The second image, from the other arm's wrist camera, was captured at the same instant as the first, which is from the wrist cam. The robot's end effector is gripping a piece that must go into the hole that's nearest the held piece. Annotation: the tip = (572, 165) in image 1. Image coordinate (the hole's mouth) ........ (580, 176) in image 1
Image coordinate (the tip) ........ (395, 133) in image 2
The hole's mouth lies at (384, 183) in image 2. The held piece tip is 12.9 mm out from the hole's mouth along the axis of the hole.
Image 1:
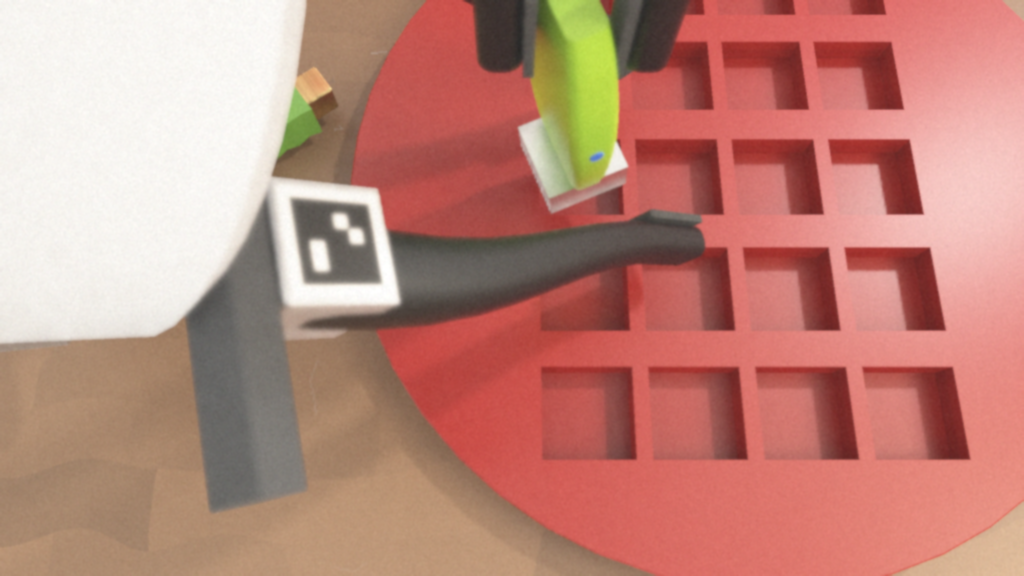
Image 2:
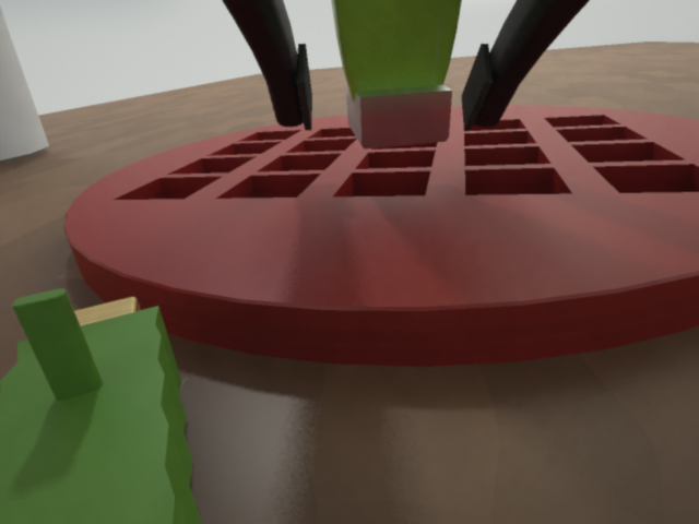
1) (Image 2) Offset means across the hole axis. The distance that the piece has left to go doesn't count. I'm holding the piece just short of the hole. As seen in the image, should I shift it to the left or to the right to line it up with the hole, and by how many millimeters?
To the left, 3.1 mm

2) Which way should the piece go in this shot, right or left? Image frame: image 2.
It should go left.

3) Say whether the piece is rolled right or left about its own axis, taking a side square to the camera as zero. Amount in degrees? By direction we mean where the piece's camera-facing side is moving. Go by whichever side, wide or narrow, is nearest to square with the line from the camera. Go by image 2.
right, 14 degrees

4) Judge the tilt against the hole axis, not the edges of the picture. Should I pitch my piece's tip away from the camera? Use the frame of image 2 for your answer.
No.

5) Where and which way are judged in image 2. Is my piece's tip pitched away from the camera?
Yes.

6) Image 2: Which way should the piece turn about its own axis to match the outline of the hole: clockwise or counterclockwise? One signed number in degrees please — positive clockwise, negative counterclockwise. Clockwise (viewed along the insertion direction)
+21

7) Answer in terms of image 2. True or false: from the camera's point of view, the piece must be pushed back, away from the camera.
True

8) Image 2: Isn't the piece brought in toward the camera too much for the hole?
Yes

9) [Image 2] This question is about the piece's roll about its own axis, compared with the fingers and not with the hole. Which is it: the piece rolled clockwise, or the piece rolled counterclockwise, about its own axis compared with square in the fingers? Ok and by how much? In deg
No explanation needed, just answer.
counterclockwise, 21 degrees
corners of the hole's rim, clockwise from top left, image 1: (538, 139), (620, 139), (624, 214), (539, 214)
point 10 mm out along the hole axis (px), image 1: (584, 158)
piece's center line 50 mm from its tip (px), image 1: (568, 53)
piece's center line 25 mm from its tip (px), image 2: (396, 14)
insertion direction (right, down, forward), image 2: [0.08, 0.90, 0.43]
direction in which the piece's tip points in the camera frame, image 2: [0.04, 0.85, 0.52]
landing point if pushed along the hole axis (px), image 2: (397, 186)
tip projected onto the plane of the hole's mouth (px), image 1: (568, 188)
